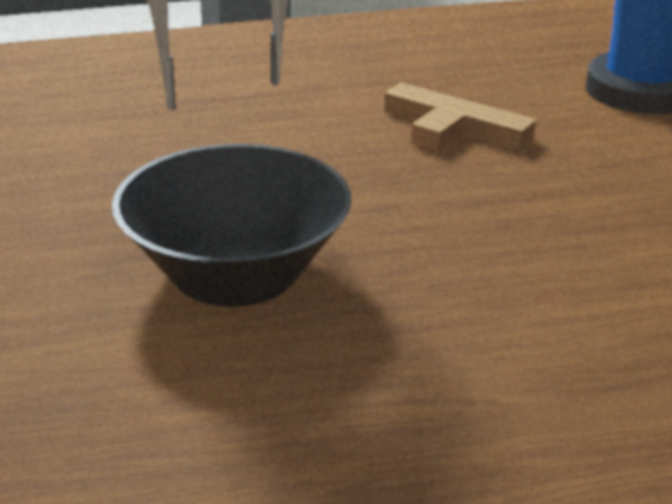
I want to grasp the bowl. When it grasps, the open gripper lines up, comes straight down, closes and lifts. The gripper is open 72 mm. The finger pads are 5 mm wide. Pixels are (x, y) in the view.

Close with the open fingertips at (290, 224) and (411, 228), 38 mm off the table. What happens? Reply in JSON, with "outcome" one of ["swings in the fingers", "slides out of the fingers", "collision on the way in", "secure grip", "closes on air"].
{"outcome": "swings in the fingers"}
